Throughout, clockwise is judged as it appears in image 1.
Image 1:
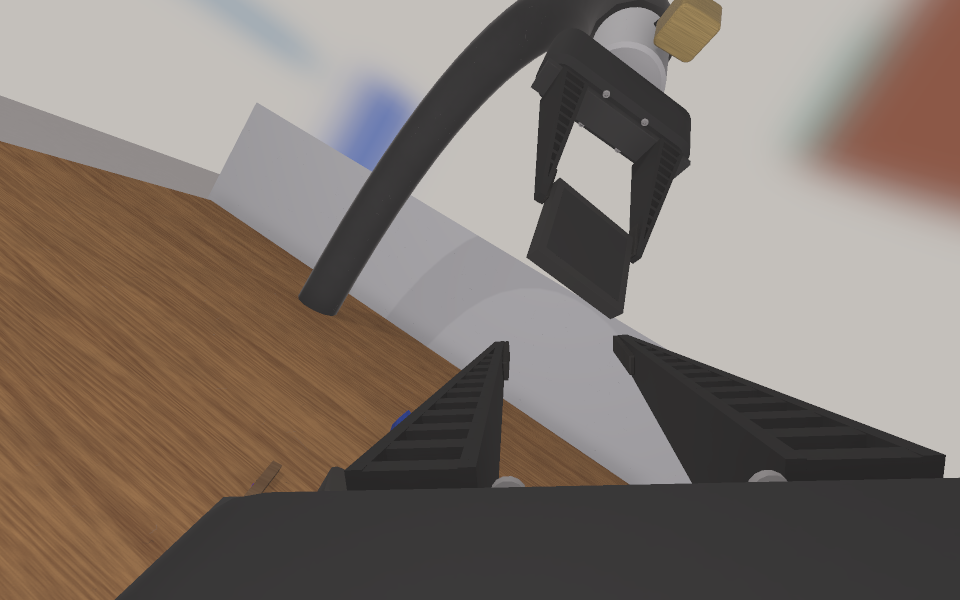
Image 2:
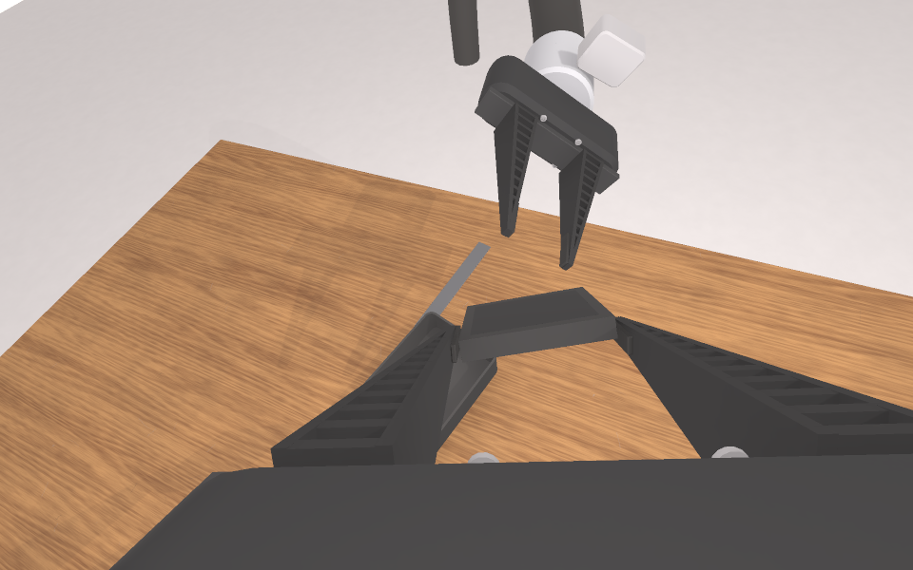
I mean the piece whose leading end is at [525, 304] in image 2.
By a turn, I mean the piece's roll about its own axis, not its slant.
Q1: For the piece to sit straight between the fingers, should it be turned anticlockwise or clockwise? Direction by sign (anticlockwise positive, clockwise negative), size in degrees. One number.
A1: 6

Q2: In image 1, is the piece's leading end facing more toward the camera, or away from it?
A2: Toward
